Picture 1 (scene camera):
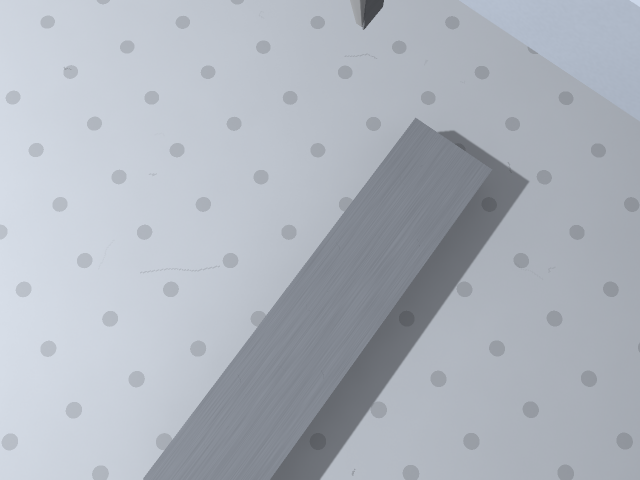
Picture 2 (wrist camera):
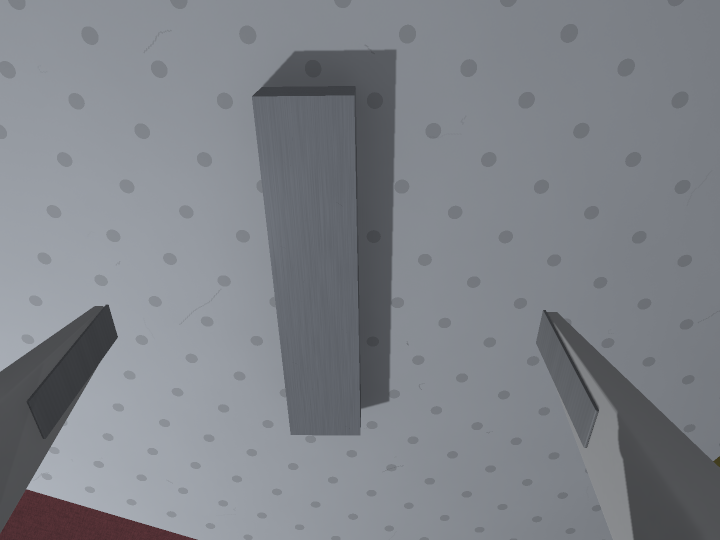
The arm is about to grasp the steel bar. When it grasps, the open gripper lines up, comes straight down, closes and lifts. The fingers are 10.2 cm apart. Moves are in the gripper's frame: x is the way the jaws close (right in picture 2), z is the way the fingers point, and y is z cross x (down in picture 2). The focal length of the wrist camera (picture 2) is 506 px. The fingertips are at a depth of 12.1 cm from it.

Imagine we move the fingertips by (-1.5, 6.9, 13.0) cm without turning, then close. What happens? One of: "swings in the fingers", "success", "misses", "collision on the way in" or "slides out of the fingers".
success

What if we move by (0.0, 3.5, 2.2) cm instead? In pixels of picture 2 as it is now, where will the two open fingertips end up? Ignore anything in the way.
(171, 372) and (498, 377)

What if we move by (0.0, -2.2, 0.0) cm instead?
(89, 238) and (557, 243)

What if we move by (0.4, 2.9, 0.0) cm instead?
(155, 408) and (536, 414)

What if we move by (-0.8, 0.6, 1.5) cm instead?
(114, 306) and (489, 311)

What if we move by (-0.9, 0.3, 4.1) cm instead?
(145, 251) and (471, 255)

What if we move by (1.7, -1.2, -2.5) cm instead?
(127, 348) and (681, 356)

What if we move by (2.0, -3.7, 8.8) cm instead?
(252, 91) and (541, 93)
